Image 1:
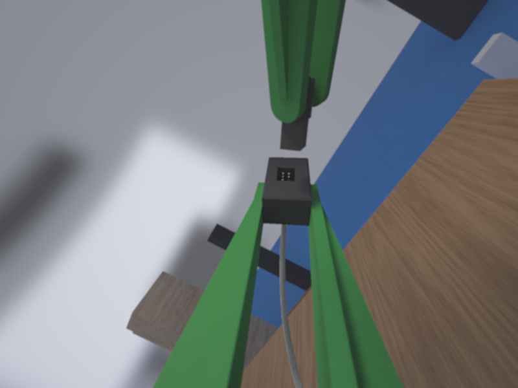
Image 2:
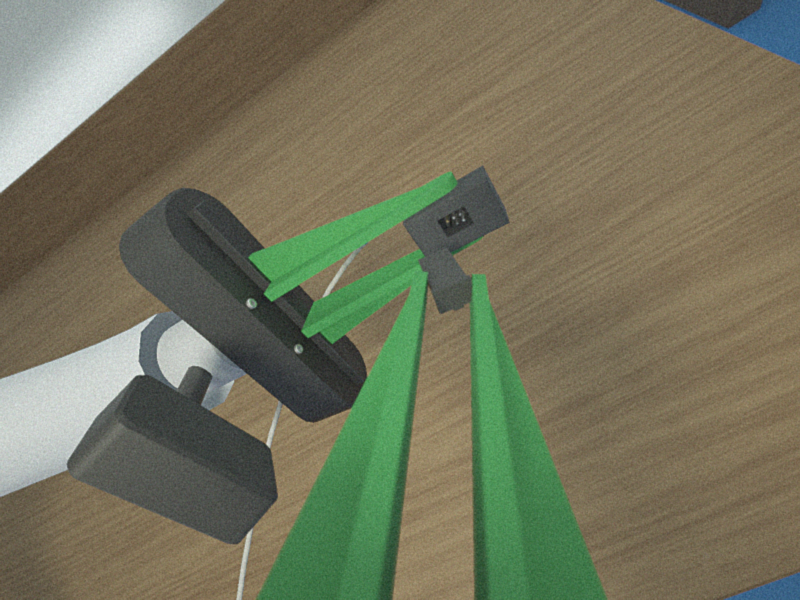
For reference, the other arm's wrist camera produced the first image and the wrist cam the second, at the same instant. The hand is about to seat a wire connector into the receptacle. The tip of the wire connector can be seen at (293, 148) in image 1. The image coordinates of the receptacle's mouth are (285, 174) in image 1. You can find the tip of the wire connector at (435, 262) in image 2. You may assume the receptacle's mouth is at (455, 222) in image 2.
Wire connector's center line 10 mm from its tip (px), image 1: (295, 123)
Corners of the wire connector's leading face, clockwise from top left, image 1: (279, 149), (286, 145), (305, 146), (300, 151)
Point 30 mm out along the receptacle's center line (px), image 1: (288, 114)
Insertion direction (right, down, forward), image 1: [0.03, 0.81, 0.59]
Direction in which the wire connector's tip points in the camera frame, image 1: [-0.04, 0.94, 0.35]
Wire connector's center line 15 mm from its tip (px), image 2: (445, 280)
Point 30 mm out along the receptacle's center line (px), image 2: (457, 259)
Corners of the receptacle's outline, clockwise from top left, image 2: (436, 220), (463, 206), (474, 223), (447, 237)
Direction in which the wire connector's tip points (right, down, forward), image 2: [-0.16, -0.49, 0.86]
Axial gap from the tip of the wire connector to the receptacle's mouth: 19 mm
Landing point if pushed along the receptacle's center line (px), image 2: (436, 239)
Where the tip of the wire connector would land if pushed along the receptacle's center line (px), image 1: (291, 186)
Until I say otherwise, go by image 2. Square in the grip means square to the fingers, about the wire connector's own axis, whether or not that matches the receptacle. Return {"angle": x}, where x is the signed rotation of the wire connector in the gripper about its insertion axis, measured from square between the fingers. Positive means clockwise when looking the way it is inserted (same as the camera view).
{"angle": -19}
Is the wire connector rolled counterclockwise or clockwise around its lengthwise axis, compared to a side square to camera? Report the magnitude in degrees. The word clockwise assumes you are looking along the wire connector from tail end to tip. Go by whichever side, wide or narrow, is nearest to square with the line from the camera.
9 degrees clockwise
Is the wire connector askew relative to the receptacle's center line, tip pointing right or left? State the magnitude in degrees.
15 degrees left
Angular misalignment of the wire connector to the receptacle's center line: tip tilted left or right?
Left
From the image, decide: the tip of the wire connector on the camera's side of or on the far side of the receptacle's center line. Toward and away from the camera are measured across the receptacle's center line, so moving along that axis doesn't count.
Far side
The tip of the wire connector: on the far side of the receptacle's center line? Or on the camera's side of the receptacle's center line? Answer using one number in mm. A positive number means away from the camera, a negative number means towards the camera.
8
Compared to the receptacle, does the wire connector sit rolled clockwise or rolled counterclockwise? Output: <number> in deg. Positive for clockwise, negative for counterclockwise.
13
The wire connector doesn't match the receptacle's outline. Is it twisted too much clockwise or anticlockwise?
clockwise
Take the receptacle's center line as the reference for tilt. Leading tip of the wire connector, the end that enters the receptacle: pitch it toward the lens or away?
Toward the lens
